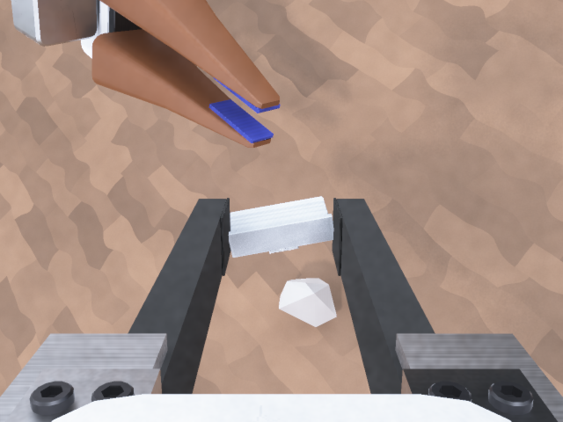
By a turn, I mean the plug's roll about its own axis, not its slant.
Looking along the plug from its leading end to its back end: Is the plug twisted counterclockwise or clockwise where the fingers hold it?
clockwise

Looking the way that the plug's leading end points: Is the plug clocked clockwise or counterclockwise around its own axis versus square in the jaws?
counterclockwise

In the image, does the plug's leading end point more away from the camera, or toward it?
away
